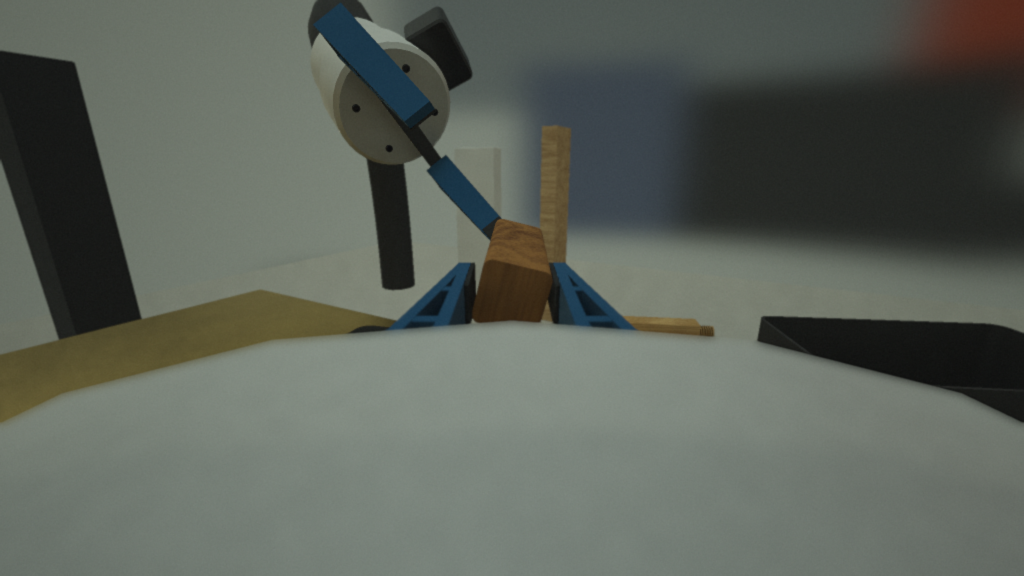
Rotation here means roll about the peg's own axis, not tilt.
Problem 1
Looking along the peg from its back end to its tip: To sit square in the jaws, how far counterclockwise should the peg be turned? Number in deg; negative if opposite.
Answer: 14
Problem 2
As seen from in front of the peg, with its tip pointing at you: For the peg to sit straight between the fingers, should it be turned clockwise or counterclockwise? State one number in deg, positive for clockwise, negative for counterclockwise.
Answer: 14
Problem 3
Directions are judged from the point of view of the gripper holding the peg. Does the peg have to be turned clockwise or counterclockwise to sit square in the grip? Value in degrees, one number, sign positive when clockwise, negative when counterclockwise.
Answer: -14
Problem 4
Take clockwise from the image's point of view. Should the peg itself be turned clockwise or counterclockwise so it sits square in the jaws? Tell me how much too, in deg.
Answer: 14° counterclockwise
